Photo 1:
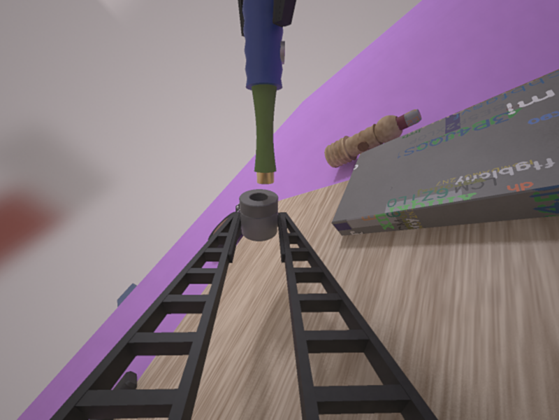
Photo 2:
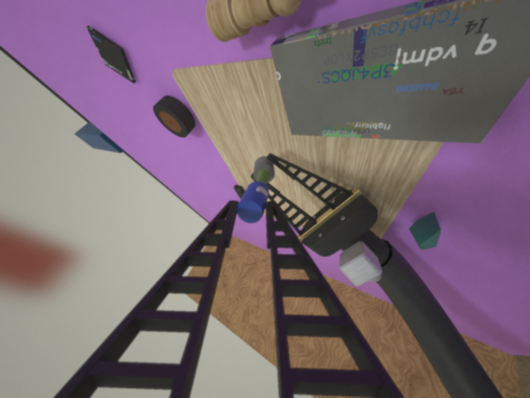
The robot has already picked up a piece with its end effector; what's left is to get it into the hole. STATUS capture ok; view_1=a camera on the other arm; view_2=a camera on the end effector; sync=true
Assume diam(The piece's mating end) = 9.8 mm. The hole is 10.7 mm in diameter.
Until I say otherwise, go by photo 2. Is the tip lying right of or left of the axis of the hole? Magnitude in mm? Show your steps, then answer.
Tip at [265, 173], hole at [264, 174]
Gap along the axis ≈ 7.7 mm
Pushed straight in, it lands at [264, 170]
Its miss has a component of 1.0 px right
Scale that way ≈ 0.96 px/mm
Offset = 1.0 / 0.96 = 1.0 mm
Answer: 1.0 mm right
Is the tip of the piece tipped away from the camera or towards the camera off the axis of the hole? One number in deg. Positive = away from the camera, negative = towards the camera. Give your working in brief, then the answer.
Tip at [265, 173]
50 mm back along its center line: [256, 194]
If it were straight, that would be at [266, 200]
The difference has a component of 6.1 px towards the camera
At about 1.11 px/mm, that's 6.1 / 1.11 = 5.5 mm
Its rear end leans asin(5.5 / 50) = 6° that way, so its tip points away from the camera
Answer: 6
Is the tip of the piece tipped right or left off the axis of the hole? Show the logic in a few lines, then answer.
Tip at [265, 173]
50 mm back along its center line: [256, 194]
If it were straight, that would be at [266, 200]
The difference has a component of 8.9 px left
At about 1.3 px/mm, that's 8.9 / 1.3 = 6.8 mm
Its rear end leans asin(6.8 / 50) = 8° that way, so its tip points right
Answer: right
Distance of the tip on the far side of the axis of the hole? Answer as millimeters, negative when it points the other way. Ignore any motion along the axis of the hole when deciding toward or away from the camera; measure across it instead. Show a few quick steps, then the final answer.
Photo 2: tip at [265, 173], hole at [264, 174]
Photo 1: tip at [265, 182], hole at [258, 196]
Let g be the gap along the axis, d the offset away from photo 2's camera, and s the offset to the right in photo 2
s ≈ 1.1 mm
In photo 2 it looks -0.6 mm out along the axis: 0.41 g + 0.91 d - 0.01 s = -0.6
In photo 1 it looks 7.7 mm out along the axis: 0.9 g - 0.27 d - 0.34 s = 7.7
Solving: g = 7.7 mm, d = -4.1 mm
Answer: -4.1
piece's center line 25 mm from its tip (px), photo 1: [264, 134]
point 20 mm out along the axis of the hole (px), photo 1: [257, 161]
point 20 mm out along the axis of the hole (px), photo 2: [264, 182]
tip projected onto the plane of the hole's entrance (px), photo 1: [265, 195]
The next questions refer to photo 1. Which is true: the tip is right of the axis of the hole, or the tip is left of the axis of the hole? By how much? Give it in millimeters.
3.9 mm right
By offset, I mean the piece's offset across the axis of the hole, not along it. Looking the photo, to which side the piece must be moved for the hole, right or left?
Left
